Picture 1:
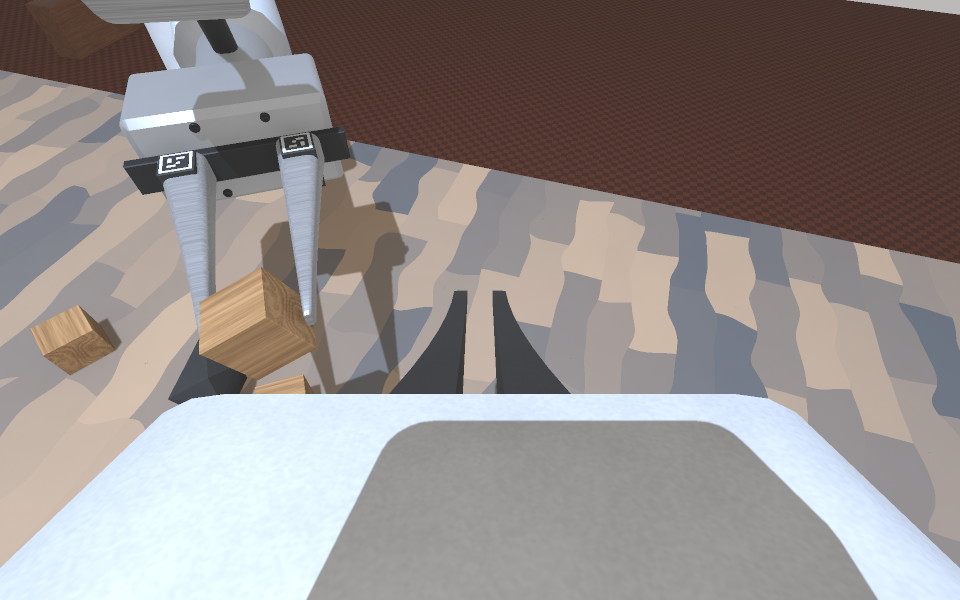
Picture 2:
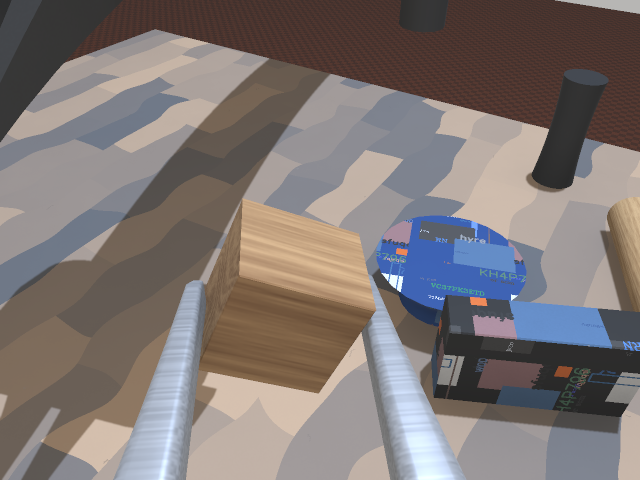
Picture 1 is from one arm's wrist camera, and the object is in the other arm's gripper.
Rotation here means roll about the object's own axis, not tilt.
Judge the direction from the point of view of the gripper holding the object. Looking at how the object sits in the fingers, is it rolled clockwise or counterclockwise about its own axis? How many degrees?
clockwise, 23 degrees

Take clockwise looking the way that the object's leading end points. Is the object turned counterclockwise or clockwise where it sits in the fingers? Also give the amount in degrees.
clockwise, 23 degrees

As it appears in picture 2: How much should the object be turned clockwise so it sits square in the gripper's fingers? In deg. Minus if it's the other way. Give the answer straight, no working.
-23
